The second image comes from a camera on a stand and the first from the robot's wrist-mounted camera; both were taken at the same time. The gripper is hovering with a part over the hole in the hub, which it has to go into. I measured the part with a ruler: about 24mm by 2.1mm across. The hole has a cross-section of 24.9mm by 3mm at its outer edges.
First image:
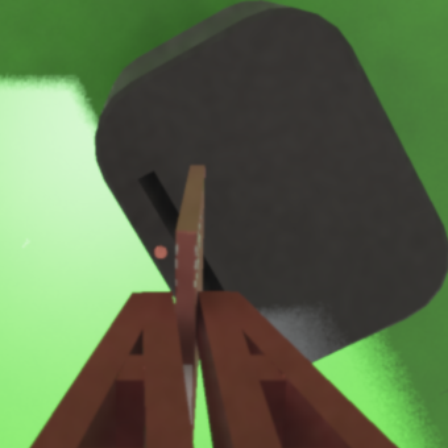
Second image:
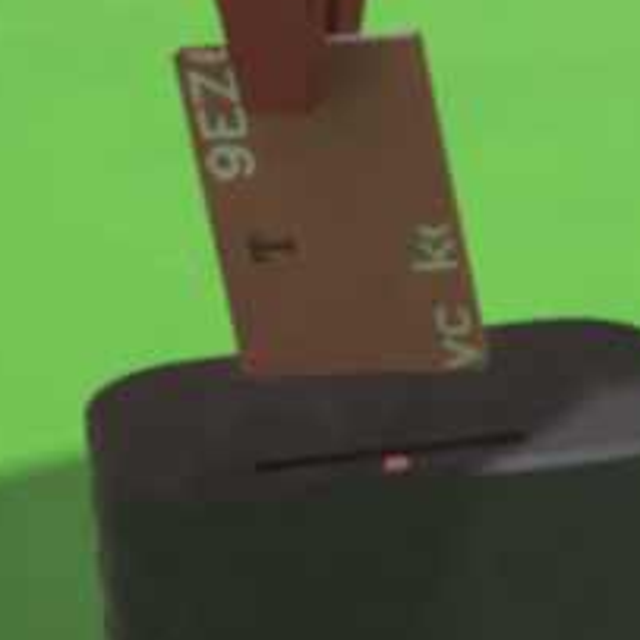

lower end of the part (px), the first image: (196, 244)
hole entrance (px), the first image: (183, 239)
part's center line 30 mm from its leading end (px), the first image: (185, 338)
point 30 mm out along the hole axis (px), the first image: (193, 344)
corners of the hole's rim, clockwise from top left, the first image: (137, 179), (153, 170), (228, 298), (212, 306)
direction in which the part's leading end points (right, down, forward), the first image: [0.14, -0.11, 0.98]
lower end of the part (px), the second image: (366, 370)
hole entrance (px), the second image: (390, 452)
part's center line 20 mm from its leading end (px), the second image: (322, 166)
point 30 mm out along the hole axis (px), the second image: (362, 133)
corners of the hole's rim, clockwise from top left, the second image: (253, 462), (523, 431), (528, 441), (257, 472)
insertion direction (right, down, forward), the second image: [0.10, 0.97, 0.20]
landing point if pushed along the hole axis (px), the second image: (373, 445)
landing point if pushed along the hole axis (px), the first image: (193, 225)
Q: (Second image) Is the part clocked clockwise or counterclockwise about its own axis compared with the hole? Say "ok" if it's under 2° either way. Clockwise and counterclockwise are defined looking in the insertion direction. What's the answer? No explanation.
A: clockwise
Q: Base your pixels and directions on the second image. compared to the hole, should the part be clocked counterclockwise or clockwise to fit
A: counterclockwise
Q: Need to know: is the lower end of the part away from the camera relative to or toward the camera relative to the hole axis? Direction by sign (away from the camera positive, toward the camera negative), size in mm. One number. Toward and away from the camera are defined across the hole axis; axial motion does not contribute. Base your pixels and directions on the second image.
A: 2.3
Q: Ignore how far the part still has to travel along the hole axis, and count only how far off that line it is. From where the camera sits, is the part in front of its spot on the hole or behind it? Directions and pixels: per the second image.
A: behind
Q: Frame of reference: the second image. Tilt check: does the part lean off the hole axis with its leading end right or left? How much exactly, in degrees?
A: right, 7°
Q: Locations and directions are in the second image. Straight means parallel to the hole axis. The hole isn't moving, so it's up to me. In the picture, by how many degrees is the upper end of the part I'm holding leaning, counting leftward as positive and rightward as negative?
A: 7°
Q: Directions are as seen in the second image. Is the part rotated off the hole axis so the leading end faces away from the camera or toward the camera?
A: away
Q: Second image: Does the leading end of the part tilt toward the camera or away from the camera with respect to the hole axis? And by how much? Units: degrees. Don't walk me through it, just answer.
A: away, 3°
